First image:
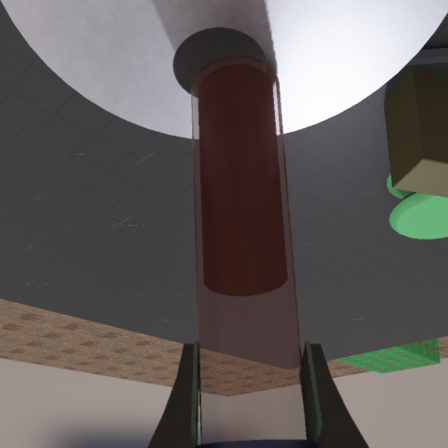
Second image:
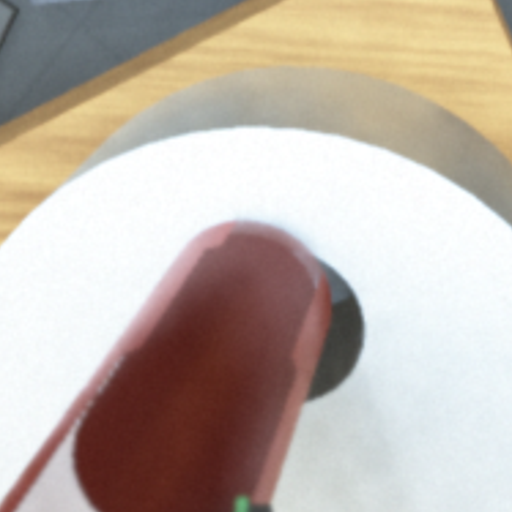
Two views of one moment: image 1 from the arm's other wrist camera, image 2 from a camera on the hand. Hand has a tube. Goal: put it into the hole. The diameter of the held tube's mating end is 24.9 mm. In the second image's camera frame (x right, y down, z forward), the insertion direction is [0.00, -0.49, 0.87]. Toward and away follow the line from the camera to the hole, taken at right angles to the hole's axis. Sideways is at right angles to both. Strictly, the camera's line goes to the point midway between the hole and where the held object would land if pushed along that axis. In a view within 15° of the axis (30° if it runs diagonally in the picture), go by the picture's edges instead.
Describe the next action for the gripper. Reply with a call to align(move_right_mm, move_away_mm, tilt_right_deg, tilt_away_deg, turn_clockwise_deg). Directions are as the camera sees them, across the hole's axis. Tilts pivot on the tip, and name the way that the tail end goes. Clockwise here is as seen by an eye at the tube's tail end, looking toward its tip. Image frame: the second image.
align(6.1, 3.4, 2, -1, 0)
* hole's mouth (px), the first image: [219, 68]
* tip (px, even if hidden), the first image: [235, 89]
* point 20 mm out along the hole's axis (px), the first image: [219, 131]
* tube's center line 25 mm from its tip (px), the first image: [239, 166]
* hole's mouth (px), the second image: [282, 328]
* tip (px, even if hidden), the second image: [250, 299]
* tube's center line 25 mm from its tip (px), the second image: [219, 359]
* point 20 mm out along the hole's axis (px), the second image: [267, 377]
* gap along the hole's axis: 1.9 mm
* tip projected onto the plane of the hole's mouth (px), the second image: [251, 295]
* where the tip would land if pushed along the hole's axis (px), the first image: [235, 83]
